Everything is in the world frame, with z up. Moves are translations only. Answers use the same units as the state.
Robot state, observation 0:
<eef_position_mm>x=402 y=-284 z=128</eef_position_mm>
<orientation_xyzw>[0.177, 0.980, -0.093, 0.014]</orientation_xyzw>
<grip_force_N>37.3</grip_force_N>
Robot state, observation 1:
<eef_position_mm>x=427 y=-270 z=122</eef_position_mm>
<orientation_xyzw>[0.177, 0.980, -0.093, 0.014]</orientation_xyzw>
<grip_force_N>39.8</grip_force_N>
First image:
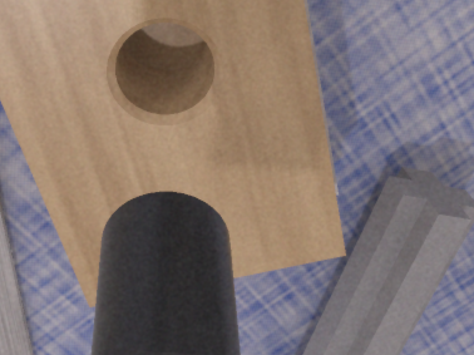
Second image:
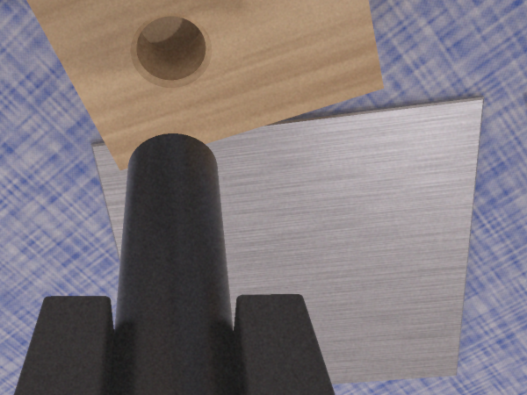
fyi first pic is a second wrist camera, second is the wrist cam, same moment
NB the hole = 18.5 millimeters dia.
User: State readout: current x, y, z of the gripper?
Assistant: x=427 y=-270 z=122

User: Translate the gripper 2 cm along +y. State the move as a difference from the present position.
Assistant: x=0 y=20 z=0

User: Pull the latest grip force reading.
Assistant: 39.8 N
